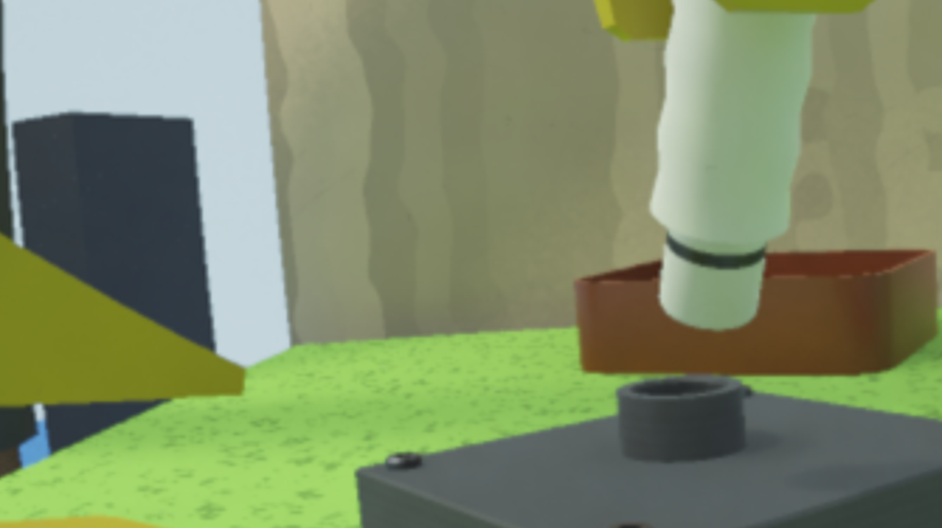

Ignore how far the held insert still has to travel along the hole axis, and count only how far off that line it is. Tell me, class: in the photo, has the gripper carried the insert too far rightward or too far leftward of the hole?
It has carried it too far rightward.

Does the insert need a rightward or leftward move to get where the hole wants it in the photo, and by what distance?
Leftward, 4.3 mm

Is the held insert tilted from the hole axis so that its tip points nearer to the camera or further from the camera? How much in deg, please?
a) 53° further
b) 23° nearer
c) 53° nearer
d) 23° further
d

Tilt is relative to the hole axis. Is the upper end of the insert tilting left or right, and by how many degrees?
Right, 9 degrees

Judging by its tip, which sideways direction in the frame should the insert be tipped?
Right

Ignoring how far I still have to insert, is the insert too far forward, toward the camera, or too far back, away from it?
It's too far forward.
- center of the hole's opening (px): (679, 386)
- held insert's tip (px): (708, 306)
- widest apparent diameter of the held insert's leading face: 92 px
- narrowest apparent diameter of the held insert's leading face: 44 px
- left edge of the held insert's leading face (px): (662, 302)
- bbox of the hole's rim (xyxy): [633, 378, 724, 395]
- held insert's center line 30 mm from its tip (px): (738, 63)
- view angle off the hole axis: 80°
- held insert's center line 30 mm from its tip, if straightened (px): (690, 51)
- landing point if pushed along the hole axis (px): (714, 422)
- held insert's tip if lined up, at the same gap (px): (673, 287)
